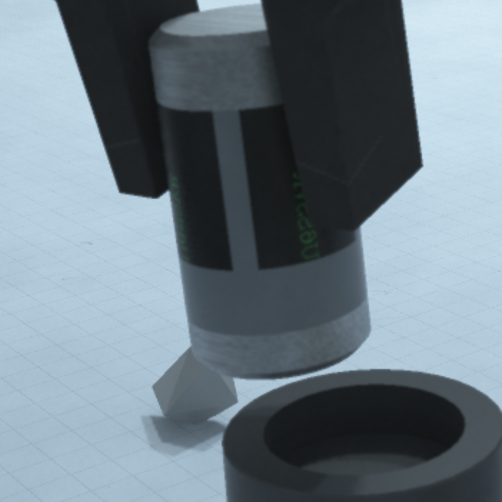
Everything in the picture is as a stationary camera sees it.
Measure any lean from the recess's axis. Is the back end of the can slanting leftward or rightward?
It slants leftward.

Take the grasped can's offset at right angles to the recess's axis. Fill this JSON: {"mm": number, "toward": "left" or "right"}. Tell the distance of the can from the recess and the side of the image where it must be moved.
{"mm": 12.6, "toward": "right"}

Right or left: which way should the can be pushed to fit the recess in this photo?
It should be pushed to the right.

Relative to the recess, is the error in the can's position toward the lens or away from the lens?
Away from the lens

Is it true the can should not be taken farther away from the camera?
Yes

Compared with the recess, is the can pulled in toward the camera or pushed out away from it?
Pushed out
